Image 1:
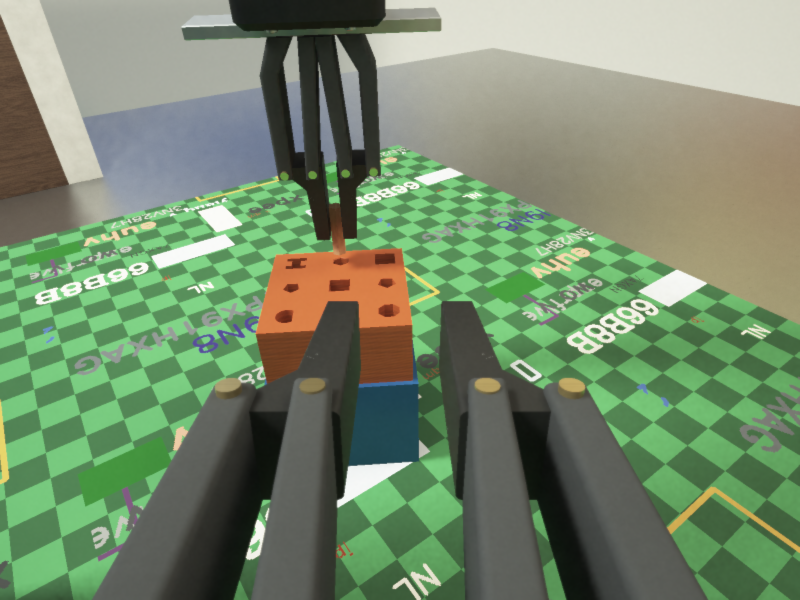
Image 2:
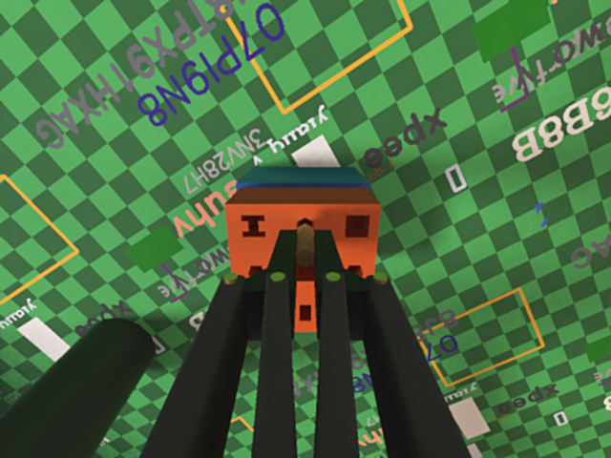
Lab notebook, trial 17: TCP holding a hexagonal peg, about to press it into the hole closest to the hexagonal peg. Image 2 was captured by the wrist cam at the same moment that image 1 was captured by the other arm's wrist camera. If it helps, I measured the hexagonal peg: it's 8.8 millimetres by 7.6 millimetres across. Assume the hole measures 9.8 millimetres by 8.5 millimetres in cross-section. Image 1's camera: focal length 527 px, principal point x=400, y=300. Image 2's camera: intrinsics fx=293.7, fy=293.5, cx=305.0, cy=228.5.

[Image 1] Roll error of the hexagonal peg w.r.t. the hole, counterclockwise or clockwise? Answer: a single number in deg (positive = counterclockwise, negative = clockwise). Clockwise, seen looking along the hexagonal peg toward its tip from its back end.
0.0
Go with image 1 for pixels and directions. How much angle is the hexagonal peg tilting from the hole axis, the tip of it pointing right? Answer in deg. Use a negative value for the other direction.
-0.2
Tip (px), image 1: x=339, y=252
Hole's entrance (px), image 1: x=340, y=261
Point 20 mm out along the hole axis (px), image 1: x=337, y=233
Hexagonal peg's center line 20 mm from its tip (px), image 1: x=337, y=223
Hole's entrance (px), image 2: x=305, y=226
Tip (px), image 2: x=305, y=231
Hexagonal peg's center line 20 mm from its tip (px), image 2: x=305, y=247
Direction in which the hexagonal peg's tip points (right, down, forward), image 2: [0.00, -0.35, 0.94]
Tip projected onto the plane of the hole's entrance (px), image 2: x=305, y=227
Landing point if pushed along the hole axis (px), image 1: x=340, y=261
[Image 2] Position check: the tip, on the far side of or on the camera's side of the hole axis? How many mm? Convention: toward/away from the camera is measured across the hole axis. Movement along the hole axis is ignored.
0.4 mm to the far side
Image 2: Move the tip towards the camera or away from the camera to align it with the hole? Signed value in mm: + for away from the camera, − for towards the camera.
-0.4
